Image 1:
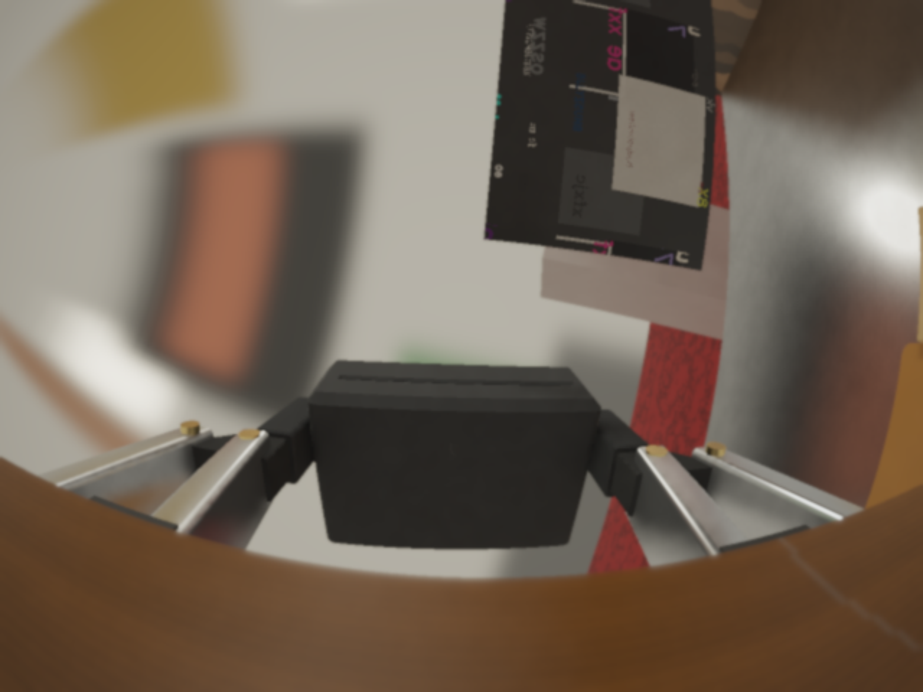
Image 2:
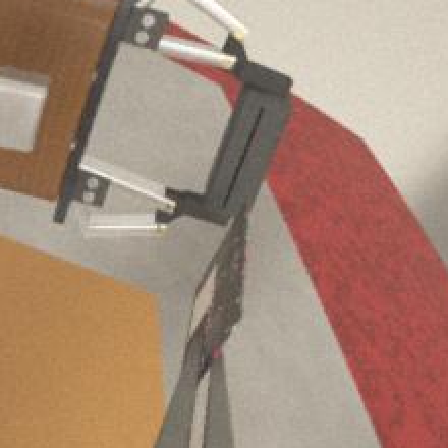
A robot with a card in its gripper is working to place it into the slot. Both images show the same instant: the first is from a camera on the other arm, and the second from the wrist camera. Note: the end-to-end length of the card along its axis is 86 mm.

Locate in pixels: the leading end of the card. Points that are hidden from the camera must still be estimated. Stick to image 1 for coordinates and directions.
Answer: (600, 254)
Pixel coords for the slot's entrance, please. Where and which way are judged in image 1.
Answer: (458, 381)
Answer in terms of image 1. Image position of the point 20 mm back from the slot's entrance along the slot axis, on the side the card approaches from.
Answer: (463, 295)
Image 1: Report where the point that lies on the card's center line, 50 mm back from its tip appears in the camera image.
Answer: (615, 51)
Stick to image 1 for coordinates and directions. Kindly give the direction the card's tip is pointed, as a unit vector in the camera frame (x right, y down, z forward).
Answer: [-0.09, 0.96, 0.28]
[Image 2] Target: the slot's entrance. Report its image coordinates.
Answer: (242, 159)
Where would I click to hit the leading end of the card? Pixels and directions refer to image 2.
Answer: (221, 243)
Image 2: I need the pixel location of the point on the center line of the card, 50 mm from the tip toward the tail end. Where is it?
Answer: (212, 308)
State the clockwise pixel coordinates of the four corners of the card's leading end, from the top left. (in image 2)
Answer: (246, 197), (248, 198), (199, 285), (197, 284)
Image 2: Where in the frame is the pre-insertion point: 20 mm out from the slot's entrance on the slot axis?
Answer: (241, 173)
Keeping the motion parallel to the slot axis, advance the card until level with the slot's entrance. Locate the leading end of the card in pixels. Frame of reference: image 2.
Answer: (225, 215)
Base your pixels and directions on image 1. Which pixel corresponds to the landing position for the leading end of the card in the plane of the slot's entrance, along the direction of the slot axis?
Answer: (583, 380)
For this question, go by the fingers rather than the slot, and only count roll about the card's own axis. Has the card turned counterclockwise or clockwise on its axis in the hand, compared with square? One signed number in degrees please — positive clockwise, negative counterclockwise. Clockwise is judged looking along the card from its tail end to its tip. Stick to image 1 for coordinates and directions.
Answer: 21
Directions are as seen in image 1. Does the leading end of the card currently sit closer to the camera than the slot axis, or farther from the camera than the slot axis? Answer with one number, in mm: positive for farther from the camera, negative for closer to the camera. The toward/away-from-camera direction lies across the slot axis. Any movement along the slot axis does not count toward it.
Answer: 9.4
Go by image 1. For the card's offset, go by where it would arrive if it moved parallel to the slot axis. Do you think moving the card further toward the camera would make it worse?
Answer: No
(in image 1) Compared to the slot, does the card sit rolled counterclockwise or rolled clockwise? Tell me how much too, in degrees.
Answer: clockwise, 7 degrees
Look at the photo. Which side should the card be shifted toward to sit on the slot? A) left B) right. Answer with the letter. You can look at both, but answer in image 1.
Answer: A
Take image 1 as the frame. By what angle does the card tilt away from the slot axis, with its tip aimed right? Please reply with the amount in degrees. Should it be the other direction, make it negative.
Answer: -2
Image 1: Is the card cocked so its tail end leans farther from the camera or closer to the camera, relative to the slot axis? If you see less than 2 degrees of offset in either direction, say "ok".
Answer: ok
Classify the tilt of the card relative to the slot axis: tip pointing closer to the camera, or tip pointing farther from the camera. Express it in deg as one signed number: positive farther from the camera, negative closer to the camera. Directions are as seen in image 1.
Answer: -1
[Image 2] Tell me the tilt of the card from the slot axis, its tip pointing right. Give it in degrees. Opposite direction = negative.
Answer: 1
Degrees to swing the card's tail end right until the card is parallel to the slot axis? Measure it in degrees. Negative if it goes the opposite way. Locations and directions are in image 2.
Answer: 1
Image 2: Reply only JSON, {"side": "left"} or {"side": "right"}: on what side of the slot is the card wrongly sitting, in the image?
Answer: {"side": "left"}
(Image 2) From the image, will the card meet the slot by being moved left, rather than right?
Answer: No
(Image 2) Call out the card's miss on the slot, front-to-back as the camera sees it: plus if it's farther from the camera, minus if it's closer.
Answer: +30.5 mm
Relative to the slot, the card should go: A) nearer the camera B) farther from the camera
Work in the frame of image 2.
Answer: A
